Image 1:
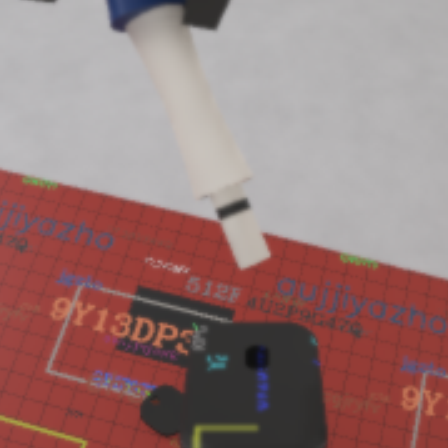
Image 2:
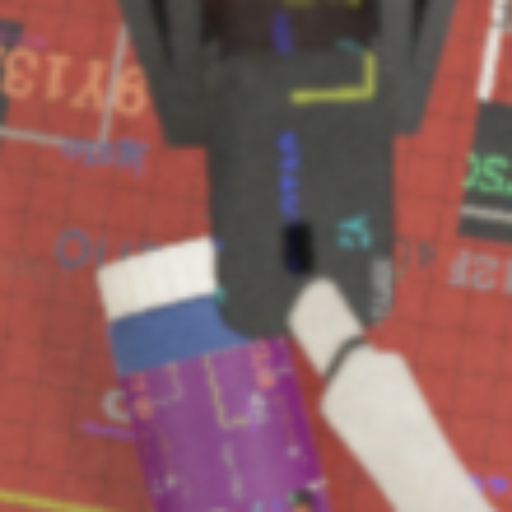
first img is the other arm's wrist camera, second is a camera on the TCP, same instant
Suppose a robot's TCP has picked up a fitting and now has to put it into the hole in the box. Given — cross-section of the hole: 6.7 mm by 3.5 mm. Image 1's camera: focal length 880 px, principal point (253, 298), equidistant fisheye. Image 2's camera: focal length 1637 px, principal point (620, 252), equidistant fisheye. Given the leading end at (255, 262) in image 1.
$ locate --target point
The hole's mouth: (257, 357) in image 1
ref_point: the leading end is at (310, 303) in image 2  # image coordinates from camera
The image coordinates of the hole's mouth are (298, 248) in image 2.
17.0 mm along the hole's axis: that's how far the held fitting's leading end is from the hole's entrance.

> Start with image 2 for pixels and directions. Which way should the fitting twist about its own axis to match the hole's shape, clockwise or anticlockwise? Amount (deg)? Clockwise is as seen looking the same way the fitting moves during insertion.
22° anticlockwise

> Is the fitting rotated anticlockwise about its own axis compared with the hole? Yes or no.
No

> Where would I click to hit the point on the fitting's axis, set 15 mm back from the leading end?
(384, 419)

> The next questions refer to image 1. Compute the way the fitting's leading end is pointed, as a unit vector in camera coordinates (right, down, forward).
[0.38, 0.92, 0.09]

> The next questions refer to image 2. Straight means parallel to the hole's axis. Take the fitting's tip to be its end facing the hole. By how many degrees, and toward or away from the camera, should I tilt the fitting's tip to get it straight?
25 degrees, away from the camera.

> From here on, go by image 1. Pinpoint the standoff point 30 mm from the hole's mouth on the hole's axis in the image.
(257, 165)

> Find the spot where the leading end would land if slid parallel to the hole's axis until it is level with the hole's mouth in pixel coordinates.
(255, 367)

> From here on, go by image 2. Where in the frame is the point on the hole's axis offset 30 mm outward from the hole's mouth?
(318, 399)

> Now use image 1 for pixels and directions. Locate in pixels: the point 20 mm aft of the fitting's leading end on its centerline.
(199, 126)

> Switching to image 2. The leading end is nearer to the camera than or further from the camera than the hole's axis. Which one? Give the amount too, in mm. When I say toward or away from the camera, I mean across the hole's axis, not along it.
2.6 mm nearer

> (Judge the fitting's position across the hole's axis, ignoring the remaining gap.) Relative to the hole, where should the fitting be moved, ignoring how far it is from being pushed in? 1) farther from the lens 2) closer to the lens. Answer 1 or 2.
1

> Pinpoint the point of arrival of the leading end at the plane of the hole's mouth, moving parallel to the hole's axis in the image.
(300, 225)

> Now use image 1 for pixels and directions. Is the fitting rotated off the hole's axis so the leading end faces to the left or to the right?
Right

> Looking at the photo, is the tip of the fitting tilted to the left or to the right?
To the right.
